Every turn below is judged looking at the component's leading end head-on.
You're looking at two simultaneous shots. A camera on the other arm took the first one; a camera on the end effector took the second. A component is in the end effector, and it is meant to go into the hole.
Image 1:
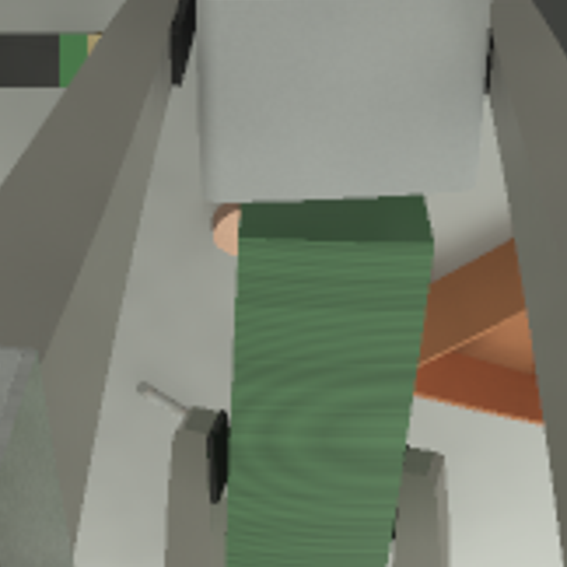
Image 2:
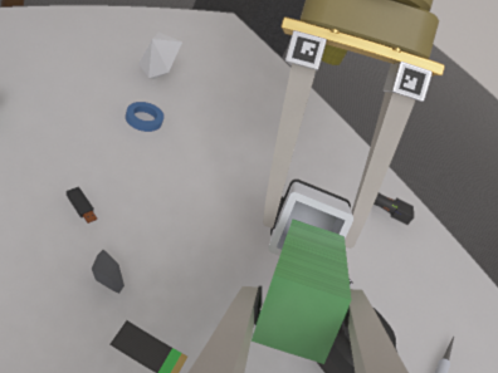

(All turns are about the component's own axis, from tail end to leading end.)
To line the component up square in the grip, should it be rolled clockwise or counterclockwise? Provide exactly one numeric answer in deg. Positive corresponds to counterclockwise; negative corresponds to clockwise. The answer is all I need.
-17
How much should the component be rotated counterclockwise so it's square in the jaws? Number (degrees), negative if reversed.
-17
